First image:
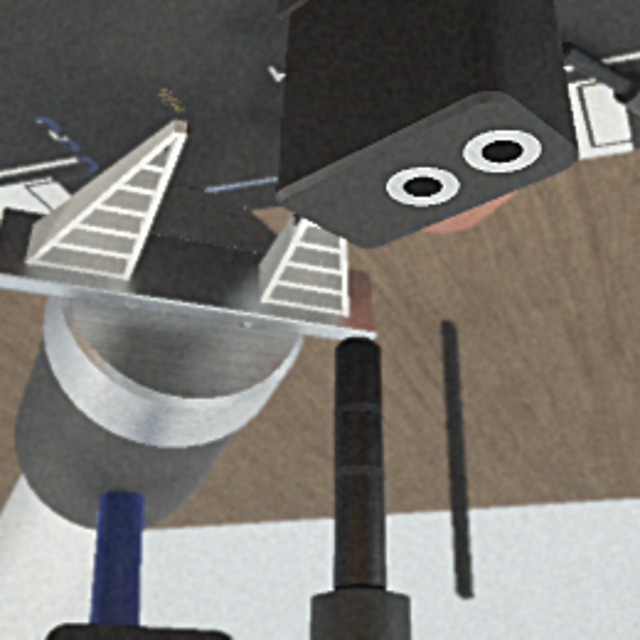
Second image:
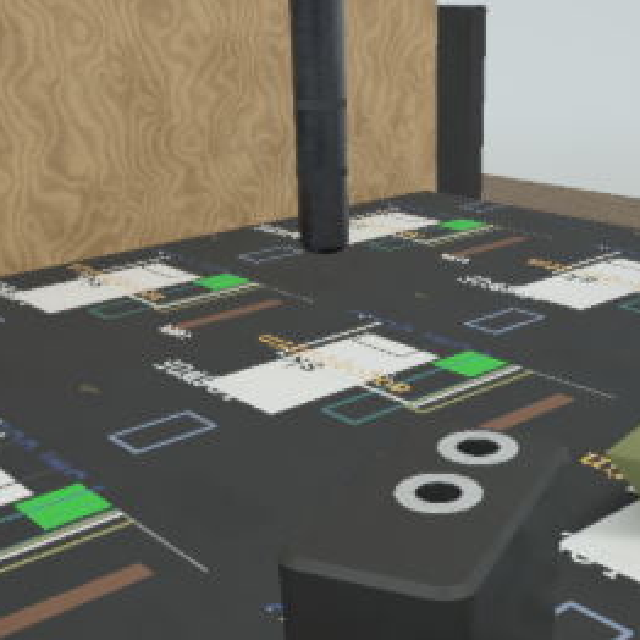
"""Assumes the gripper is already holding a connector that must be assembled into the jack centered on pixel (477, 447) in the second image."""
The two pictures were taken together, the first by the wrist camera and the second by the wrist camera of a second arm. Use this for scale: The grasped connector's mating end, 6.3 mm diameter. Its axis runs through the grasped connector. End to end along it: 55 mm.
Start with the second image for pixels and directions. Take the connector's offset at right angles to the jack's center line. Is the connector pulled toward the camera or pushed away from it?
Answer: pulled
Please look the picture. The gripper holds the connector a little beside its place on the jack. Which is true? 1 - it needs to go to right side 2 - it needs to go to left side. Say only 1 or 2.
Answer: 1
